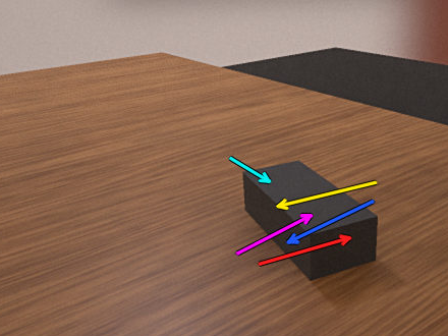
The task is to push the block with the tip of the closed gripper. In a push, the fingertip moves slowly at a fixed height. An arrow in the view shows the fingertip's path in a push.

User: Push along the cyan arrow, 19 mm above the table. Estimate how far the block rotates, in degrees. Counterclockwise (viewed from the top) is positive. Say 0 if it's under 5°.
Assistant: 0
